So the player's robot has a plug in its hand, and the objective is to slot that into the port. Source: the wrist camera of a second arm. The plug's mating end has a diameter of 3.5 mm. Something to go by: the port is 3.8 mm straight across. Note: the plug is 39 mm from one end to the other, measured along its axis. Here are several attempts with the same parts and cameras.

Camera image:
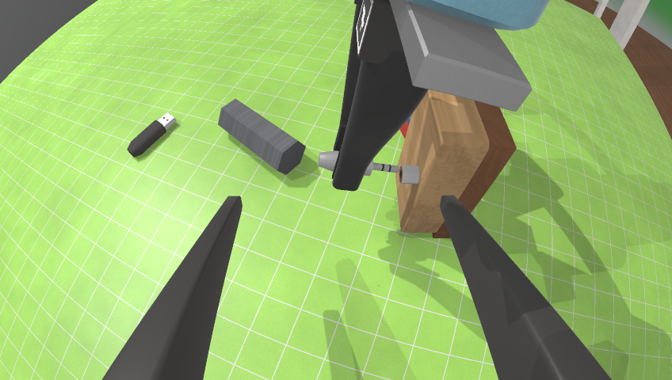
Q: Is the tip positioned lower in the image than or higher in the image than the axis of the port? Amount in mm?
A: Higher, 2.3 mm

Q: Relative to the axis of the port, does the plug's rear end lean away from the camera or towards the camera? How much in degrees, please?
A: Towards, 7 degrees
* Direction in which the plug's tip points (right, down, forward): [0.98, 0.11, 0.14]

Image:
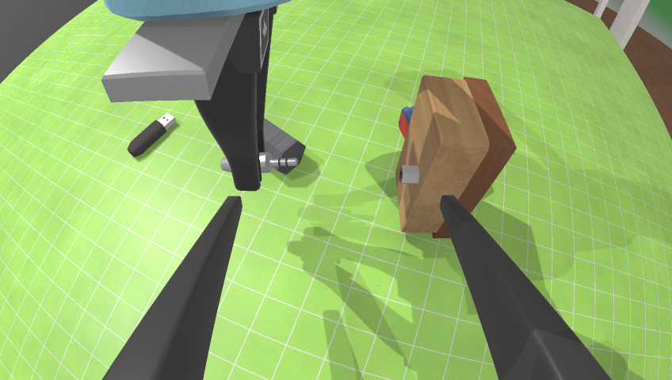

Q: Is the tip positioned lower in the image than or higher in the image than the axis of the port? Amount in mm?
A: Higher, 4.4 mm

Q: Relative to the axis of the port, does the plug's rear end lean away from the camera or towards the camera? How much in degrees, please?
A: Away, 11 degrees
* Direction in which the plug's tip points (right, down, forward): [0.99, 0.00, -0.17]

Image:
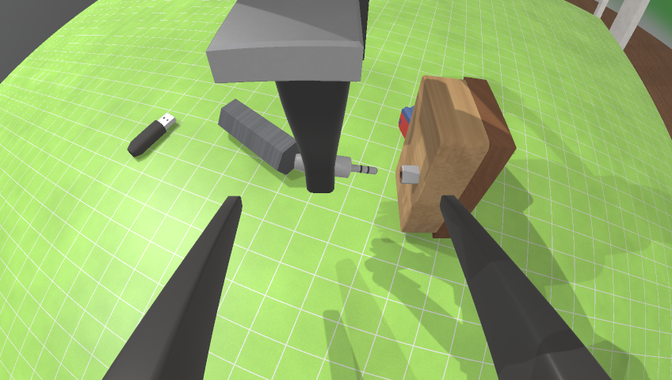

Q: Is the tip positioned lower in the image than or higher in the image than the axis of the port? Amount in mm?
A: Higher, 1.1 mm

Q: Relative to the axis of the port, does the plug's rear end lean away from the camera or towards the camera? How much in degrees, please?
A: Towards, 13 degrees
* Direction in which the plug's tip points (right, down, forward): [0.96, 0.10, 0.25]
